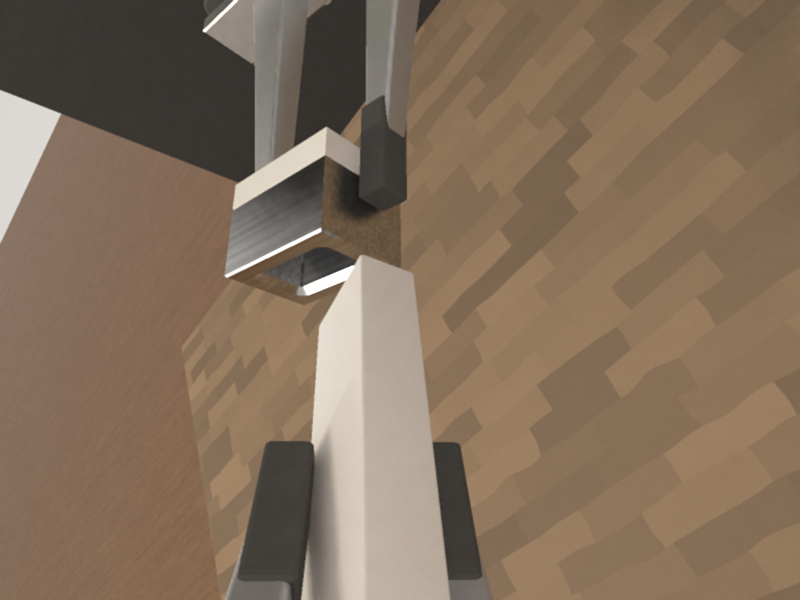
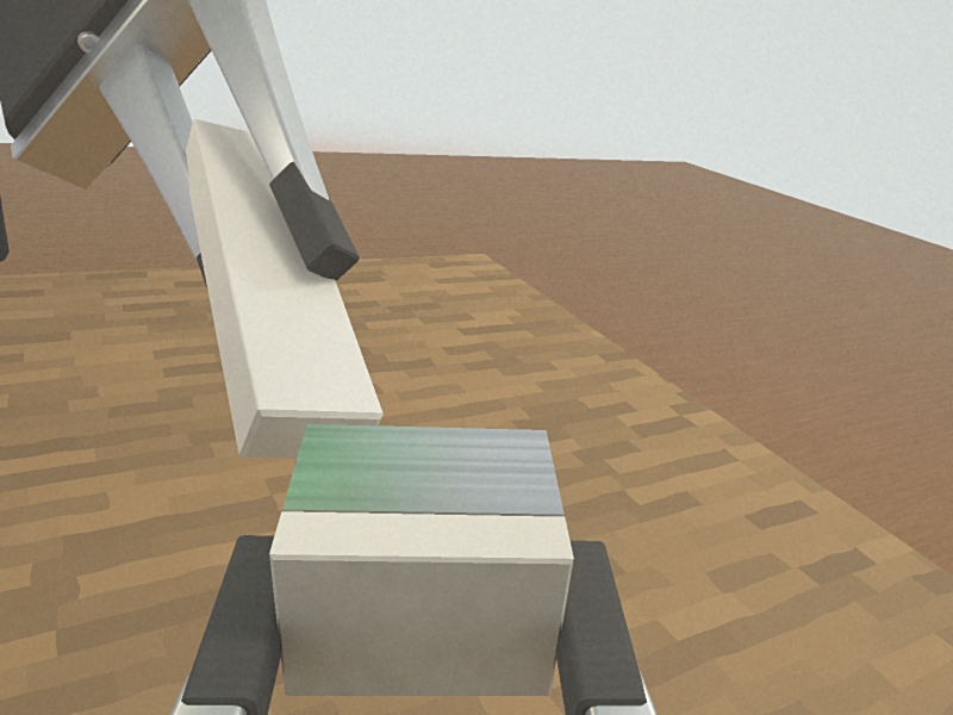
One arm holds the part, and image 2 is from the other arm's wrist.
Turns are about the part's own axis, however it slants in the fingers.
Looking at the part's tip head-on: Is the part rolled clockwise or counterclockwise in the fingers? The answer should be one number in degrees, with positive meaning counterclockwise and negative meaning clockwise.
+24
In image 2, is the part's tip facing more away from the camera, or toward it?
Toward
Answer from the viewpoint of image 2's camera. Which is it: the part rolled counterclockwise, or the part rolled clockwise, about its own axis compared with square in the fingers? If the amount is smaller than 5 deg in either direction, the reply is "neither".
Counterclockwise
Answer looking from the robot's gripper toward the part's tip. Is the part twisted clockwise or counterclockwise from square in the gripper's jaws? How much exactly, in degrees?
24 deg clockwise
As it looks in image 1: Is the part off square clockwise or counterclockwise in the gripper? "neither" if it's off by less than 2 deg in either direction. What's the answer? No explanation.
Clockwise
